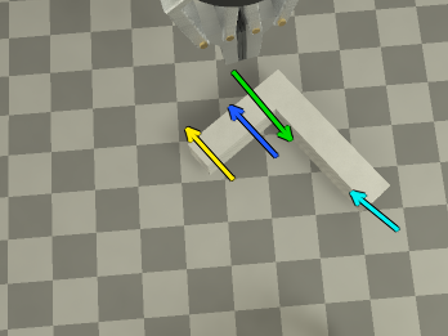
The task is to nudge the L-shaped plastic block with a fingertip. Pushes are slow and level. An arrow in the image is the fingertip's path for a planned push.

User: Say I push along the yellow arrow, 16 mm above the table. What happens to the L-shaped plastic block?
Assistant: It slides, and turns clockwise by about 30° (seen from above).
